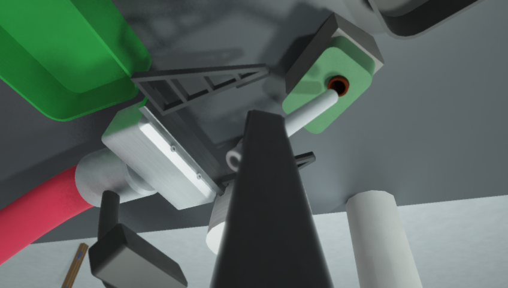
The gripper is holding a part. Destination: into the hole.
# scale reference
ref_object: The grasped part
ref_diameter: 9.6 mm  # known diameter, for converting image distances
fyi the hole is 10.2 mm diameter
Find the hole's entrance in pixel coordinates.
(337, 87)

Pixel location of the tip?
(330, 96)

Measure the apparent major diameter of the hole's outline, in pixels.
16 px

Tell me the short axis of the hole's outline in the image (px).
15 px

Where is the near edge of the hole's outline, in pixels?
(340, 80)

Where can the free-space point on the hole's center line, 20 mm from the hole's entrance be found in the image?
(331, 101)

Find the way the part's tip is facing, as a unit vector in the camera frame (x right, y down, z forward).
[0.59, -0.39, 0.71]

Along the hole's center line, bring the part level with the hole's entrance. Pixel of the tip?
(334, 88)

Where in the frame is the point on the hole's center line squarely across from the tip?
(334, 95)

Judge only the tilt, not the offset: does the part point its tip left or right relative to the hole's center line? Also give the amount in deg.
right, 15°

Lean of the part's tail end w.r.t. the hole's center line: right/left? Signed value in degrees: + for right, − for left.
-15

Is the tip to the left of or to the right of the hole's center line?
left

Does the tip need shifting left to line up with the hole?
no

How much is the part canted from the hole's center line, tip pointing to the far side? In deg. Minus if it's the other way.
2

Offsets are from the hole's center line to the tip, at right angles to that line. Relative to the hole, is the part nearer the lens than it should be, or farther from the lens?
Farther

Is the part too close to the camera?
No.
